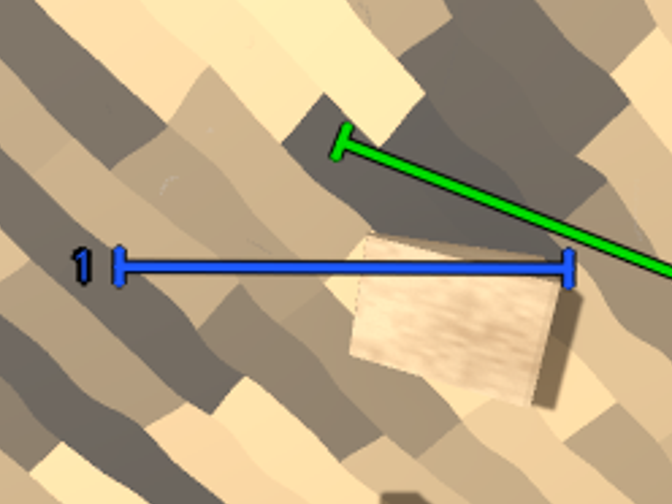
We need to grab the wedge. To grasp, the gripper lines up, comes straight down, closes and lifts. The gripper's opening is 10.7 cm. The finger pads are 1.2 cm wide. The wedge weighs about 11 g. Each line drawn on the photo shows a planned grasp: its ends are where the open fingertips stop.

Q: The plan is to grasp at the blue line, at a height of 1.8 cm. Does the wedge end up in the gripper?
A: No.
